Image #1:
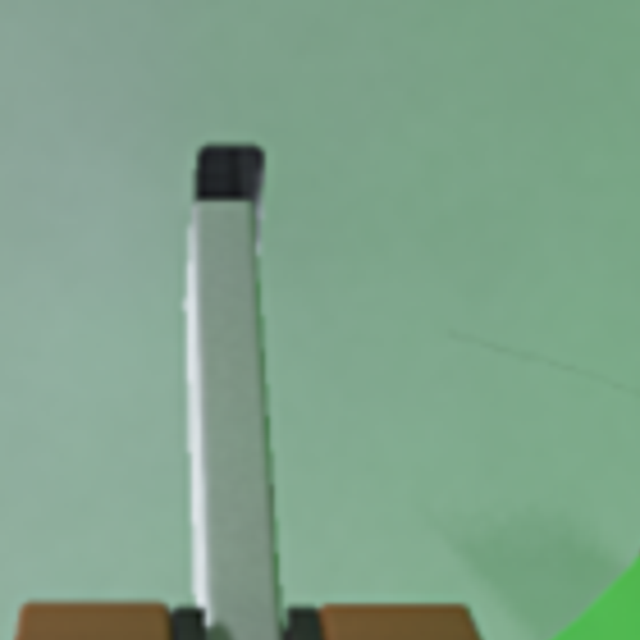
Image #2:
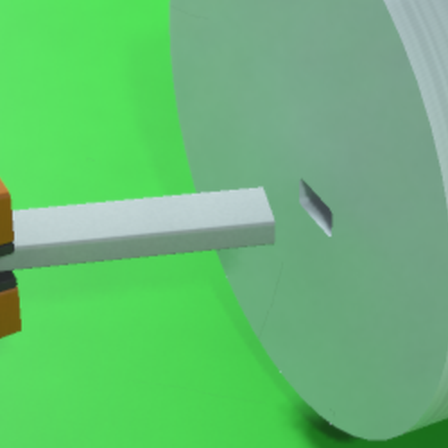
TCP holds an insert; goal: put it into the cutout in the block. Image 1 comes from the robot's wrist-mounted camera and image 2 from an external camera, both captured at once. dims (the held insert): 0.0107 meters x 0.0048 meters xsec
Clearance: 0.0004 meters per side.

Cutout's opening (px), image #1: (227, 214)
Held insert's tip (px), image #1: (219, 257)
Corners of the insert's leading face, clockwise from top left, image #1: (192, 199), (255, 200), (244, 311), (185, 311)
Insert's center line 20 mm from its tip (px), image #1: (228, 435)
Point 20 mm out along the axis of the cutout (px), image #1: (244, 316)
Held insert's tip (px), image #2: (268, 215)
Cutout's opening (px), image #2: (315, 207)
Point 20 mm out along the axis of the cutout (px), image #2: (209, 238)
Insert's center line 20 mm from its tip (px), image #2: (149, 226)
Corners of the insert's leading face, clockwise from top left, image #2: (262, 185), (275, 222), (274, 245), (261, 208)
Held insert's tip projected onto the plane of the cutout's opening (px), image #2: (315, 201)
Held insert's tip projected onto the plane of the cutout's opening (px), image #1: (212, 213)

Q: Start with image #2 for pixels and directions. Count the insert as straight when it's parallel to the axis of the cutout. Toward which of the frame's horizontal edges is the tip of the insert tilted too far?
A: Toward the bottom edge

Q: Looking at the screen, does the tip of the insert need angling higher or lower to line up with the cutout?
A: Higher

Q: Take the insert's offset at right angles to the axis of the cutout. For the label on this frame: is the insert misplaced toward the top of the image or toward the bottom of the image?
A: Top

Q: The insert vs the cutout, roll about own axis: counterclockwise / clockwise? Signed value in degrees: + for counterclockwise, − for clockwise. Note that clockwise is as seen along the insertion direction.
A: 0

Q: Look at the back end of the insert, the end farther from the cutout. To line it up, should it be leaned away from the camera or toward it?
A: Toward it
